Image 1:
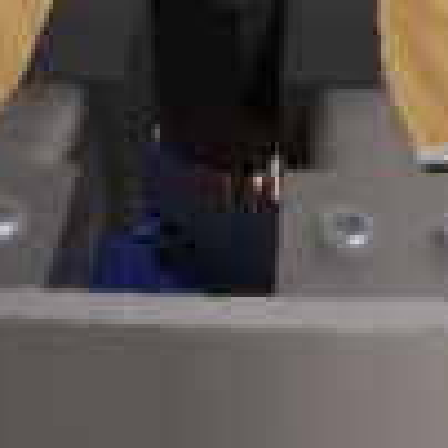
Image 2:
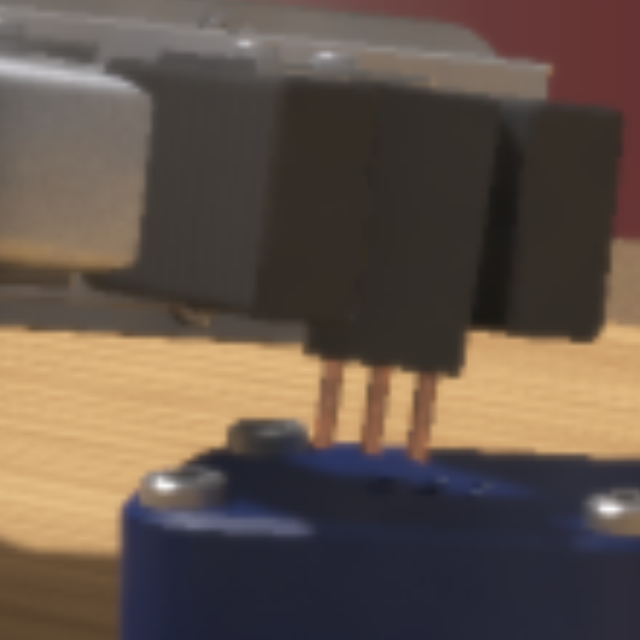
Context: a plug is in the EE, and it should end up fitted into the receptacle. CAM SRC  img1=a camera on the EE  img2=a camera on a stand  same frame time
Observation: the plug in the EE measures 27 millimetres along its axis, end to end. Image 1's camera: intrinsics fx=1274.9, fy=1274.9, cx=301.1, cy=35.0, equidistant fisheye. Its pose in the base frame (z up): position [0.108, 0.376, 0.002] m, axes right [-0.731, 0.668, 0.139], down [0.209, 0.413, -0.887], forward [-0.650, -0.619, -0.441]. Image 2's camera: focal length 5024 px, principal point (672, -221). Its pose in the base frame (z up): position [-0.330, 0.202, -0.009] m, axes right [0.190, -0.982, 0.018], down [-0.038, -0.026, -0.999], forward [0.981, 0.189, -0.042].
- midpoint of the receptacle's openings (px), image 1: (157, 233)
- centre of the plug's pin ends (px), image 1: (232, 197)
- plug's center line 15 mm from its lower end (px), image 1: (220, 78)
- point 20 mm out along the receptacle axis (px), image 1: (173, 70)
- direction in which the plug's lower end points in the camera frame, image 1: [0.05, 0.87, 0.49]
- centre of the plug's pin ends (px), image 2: (368, 453)
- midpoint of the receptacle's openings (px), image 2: (430, 486)
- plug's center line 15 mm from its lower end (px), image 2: (398, 251)
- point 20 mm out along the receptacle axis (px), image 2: (434, 223)
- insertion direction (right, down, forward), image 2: [-0.02, 1.00, 0.04]
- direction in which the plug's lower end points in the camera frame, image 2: [-0.14, 0.98, -0.11]
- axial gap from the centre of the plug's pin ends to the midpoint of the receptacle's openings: 3.7 mm
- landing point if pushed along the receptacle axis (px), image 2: (368, 503)
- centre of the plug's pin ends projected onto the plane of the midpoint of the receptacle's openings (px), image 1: (229, 225)
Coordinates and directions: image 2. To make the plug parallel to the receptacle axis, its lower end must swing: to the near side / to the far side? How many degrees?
9° to the far side
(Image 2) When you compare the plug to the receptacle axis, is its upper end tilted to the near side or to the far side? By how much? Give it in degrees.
9° to the far side
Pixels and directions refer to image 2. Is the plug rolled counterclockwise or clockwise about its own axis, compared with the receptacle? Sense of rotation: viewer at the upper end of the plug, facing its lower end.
counterclockwise
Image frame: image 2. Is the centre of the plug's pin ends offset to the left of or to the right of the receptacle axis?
left
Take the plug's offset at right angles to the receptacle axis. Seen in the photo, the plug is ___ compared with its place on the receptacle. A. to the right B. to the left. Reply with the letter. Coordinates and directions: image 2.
B
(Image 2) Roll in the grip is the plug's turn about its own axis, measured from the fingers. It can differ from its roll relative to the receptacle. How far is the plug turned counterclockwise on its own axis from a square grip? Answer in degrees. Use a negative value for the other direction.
-29
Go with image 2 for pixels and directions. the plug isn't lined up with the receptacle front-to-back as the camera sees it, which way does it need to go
back, away from the camera
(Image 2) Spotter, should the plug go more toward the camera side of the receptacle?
No
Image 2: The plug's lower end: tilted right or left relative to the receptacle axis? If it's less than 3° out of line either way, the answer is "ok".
left
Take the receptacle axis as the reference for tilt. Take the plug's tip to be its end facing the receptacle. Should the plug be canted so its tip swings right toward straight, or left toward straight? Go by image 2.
Right
